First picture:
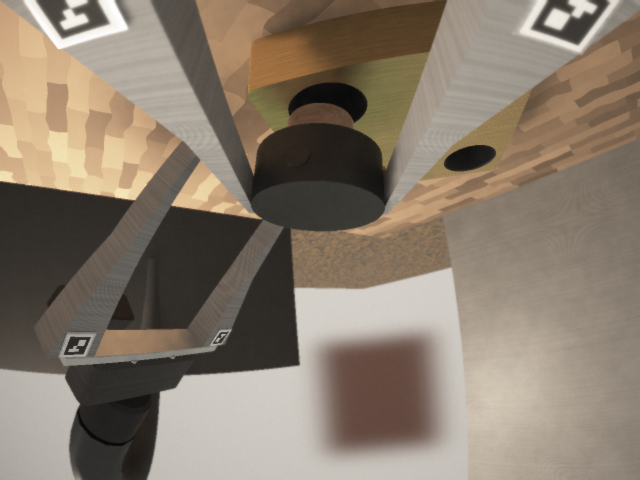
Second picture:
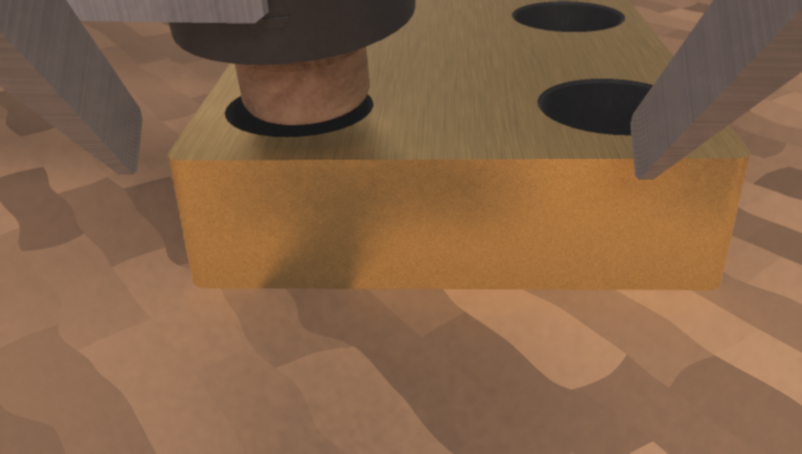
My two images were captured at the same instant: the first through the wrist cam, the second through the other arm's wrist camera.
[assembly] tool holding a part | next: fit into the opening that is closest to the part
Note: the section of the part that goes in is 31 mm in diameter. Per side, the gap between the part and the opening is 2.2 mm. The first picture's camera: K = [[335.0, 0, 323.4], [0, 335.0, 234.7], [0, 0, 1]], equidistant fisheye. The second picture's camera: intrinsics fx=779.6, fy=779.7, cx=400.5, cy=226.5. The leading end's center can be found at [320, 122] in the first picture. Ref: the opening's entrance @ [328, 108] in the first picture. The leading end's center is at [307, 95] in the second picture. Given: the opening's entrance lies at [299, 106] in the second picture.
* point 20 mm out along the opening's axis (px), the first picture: [332, 144]
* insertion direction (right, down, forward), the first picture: [-0.08, -0.96, 0.28]
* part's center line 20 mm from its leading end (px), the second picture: [294, 15]
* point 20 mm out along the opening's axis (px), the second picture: [292, 28]
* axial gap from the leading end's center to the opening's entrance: 4.9 mm
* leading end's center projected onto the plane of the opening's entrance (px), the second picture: [308, 114]
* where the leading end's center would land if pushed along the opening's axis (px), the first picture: [319, 114]
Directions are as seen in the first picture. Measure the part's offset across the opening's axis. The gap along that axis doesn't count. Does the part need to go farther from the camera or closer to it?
Closer to the camera, by 3.9 mm.
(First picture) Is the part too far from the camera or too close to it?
Too far from the camera, by 3.9 mm.
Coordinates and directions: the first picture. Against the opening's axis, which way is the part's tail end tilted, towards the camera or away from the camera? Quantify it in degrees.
towards, 1°
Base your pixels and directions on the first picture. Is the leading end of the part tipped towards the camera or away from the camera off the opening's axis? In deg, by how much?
away, 1°
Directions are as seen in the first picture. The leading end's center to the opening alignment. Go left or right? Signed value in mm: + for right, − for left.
+4.1
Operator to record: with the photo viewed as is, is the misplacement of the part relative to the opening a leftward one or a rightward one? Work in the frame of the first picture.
Leftward
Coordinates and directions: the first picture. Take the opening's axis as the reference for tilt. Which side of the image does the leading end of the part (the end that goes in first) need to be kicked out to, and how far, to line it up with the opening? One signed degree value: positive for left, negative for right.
6°
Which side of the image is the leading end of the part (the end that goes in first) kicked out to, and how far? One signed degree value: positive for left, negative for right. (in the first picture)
-6°
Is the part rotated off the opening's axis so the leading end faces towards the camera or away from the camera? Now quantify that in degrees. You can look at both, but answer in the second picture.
away, 5°
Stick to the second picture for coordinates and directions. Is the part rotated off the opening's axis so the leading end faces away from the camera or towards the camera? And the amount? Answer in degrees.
away, 5°
